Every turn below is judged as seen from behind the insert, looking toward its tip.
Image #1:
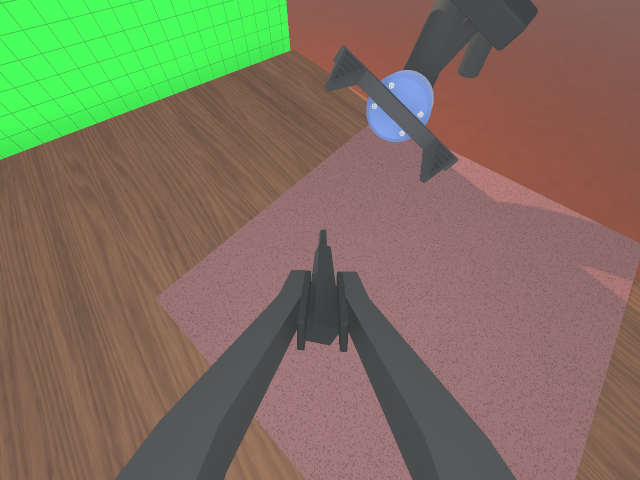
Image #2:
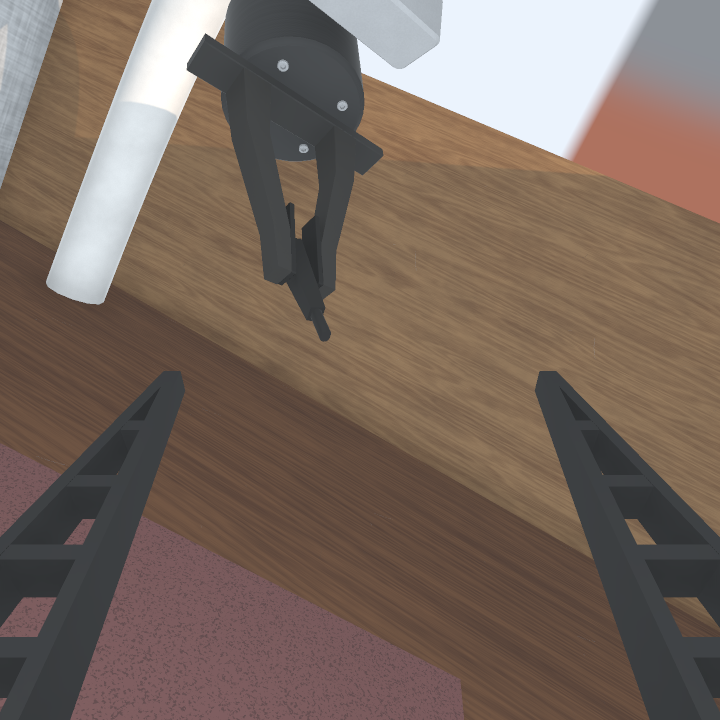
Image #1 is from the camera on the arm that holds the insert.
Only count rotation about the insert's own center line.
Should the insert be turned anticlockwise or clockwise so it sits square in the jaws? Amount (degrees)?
19° anticlockwise
